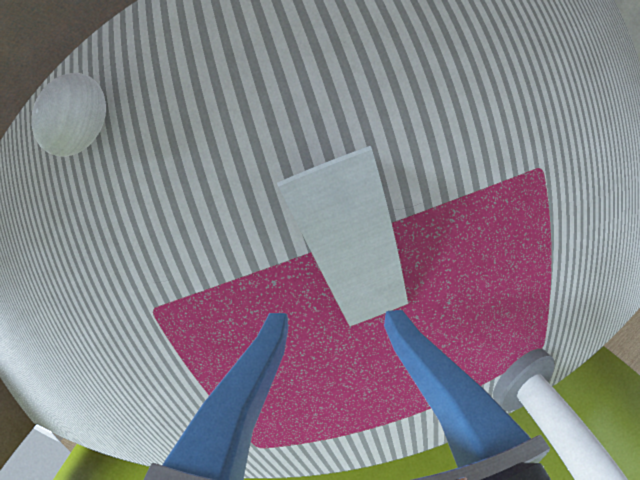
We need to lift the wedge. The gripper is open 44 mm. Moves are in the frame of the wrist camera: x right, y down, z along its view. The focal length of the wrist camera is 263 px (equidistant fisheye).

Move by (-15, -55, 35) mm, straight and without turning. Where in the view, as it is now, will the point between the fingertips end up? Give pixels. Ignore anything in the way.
(306, 207)

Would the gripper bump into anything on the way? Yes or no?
Yes

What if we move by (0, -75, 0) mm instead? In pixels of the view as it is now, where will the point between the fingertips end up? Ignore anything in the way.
(337, 154)

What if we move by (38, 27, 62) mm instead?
(384, 329)

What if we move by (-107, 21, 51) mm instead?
(182, 320)

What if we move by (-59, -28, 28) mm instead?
(229, 254)

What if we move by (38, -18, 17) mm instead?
(406, 275)

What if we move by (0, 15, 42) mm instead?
(332, 323)

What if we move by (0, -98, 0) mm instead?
(336, 110)

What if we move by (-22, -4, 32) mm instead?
(295, 296)
